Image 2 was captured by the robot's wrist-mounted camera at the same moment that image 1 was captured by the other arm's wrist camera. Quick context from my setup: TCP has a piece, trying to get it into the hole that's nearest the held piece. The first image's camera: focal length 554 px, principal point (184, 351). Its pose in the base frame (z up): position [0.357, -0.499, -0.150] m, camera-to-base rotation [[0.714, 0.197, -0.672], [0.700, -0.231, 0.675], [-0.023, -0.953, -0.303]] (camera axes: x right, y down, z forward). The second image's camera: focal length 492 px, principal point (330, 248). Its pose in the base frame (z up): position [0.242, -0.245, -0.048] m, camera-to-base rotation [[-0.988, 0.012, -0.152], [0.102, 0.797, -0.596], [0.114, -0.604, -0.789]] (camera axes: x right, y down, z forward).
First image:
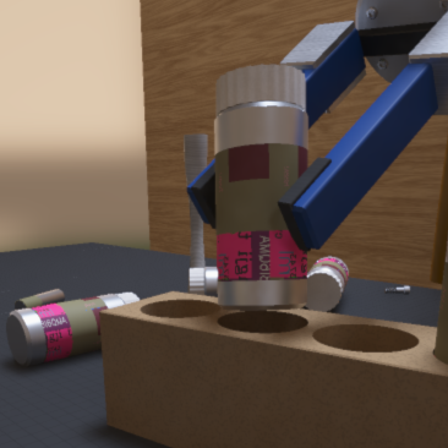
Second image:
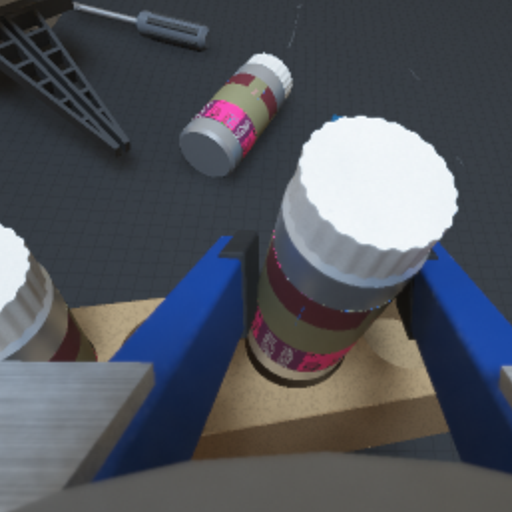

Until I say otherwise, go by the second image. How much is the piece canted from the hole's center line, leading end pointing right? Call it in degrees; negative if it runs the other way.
-8.5

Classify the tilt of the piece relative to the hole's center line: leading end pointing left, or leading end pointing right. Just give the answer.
left

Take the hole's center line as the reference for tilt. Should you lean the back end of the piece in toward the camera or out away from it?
away

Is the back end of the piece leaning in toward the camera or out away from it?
toward

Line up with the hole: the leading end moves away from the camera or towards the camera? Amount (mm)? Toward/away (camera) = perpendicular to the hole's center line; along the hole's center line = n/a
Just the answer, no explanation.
0 mm
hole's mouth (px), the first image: (262, 321)
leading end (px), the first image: (262, 308)
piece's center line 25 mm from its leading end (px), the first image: (261, 244)
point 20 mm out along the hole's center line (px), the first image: (263, 271)
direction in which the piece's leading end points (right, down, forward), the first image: [0.03, 0.99, 0.13]
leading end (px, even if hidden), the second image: (297, 330)
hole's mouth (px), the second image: (296, 338)
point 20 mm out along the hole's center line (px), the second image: (300, 310)
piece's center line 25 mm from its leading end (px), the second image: (313, 301)
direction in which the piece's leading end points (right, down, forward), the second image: [-0.25, 0.50, 0.83]
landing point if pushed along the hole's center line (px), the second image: (296, 337)
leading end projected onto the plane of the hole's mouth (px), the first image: (261, 321)

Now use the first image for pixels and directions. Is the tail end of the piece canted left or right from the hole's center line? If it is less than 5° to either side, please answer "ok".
ok

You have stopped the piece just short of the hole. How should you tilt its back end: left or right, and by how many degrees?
Right, 1.7°
